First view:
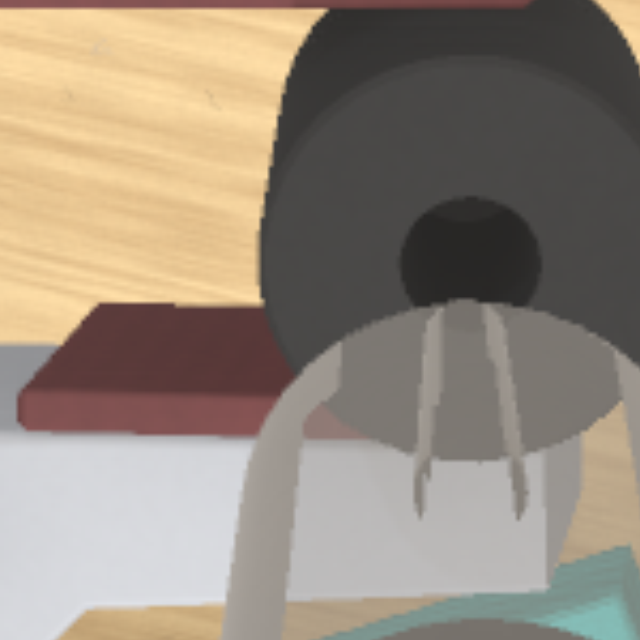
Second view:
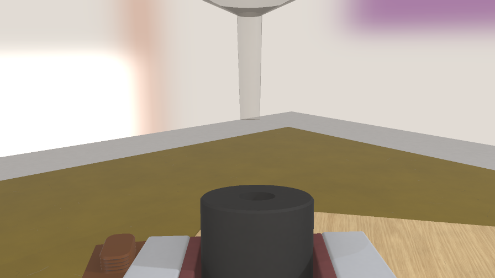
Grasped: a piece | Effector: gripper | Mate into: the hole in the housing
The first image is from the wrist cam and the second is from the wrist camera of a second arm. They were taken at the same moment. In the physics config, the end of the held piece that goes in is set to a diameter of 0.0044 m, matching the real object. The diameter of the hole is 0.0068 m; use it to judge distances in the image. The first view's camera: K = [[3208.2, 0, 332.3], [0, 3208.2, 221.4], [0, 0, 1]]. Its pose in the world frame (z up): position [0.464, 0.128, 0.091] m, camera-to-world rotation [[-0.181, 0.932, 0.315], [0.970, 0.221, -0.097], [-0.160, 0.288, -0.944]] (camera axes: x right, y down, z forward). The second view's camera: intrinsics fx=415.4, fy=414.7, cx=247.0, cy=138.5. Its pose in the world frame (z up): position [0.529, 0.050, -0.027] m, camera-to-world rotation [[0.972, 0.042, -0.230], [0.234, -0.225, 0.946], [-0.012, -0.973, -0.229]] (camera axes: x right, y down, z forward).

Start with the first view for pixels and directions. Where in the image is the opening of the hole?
x=470, y=264
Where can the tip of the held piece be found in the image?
x=465, y=336
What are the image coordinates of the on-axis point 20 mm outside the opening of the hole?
x=476, y=410
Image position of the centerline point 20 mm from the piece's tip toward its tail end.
x=471, y=509
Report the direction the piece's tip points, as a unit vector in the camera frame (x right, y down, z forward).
[0.03, -0.29, 0.96]
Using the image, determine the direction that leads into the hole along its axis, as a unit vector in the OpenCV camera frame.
[0.03, -0.29, 0.96]
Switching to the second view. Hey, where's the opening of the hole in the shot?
x=256, y=196
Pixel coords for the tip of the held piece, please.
x=250, y=119
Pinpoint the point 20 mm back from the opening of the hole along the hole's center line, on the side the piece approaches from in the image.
x=256, y=85
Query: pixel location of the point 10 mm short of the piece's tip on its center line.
x=249, y=62
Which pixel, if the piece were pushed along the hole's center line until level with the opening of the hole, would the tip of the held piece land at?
x=250, y=196
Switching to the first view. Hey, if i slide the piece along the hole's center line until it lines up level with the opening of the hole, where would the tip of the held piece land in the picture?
x=461, y=241
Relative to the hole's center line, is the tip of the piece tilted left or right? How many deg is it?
0°
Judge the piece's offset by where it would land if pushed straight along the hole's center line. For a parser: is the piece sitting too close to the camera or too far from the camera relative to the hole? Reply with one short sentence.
It is too close to the camera.
